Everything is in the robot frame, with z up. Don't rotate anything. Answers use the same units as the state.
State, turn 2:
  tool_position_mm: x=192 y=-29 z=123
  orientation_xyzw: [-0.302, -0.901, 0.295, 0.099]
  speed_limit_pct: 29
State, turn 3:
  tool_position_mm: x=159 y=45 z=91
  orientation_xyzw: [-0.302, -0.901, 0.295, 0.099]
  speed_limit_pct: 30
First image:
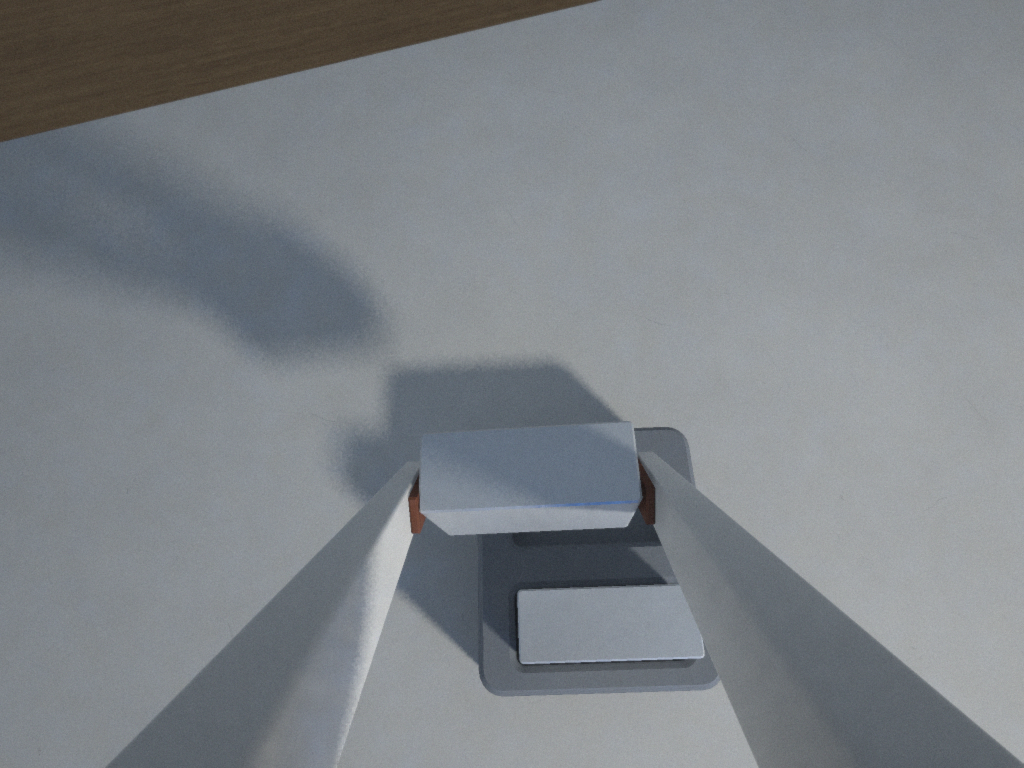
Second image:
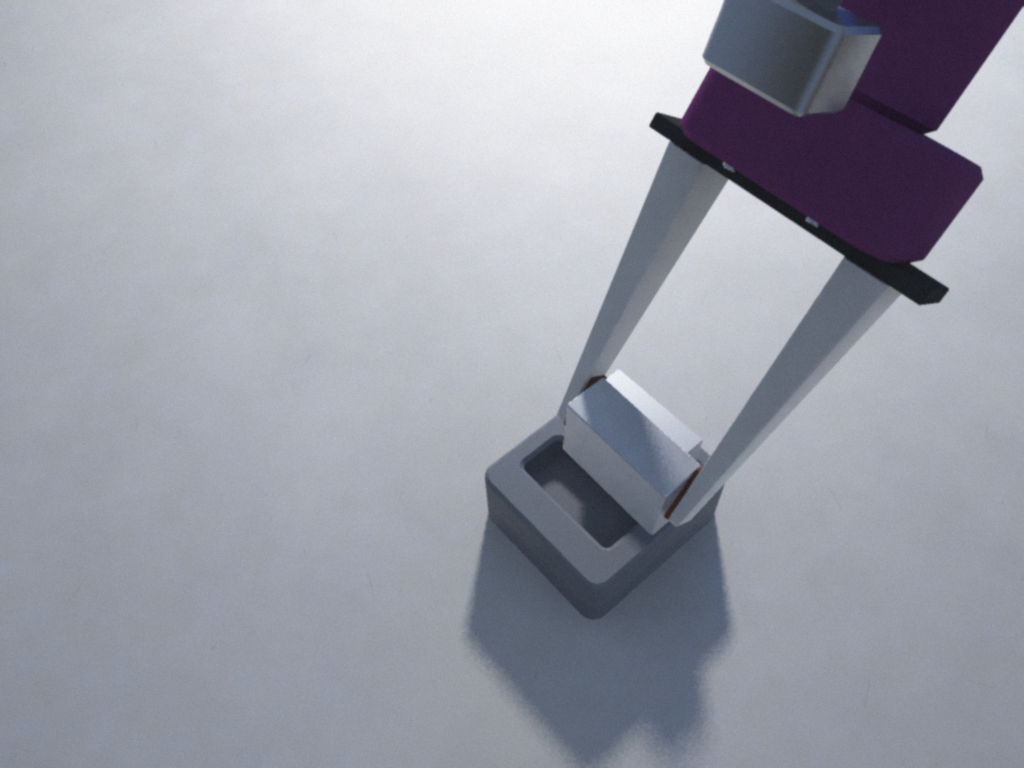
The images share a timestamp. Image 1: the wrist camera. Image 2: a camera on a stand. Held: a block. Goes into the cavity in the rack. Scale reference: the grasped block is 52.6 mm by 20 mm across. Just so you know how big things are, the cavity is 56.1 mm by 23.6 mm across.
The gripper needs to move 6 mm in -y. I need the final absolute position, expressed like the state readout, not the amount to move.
x=159 y=39 z=91
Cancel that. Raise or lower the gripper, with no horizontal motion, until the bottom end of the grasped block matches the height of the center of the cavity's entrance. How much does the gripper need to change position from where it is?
x=0 y=0 z=-35
